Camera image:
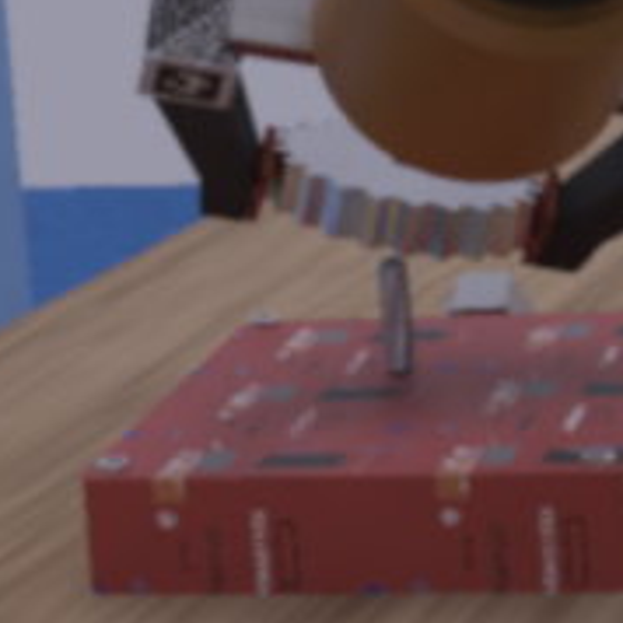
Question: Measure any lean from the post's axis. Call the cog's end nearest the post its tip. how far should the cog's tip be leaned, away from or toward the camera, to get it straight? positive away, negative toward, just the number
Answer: -8°

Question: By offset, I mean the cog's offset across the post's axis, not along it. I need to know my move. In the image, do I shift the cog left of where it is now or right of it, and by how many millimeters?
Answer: Left of it, 2 mm

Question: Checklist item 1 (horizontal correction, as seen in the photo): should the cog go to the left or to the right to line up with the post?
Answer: Left

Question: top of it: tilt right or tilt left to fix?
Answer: left

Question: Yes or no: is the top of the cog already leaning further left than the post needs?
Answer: no
